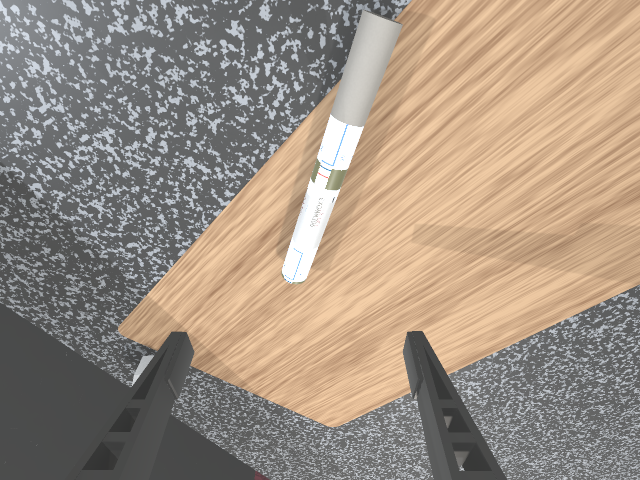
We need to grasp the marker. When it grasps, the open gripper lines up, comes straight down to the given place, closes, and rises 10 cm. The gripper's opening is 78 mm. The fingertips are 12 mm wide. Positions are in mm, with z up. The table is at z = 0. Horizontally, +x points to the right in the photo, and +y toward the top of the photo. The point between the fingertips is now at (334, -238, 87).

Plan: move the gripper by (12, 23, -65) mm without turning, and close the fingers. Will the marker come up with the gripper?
No

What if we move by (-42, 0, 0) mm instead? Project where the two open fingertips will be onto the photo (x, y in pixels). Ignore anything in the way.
(77, 341) and (289, 340)

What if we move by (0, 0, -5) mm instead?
(194, 331) and (402, 330)
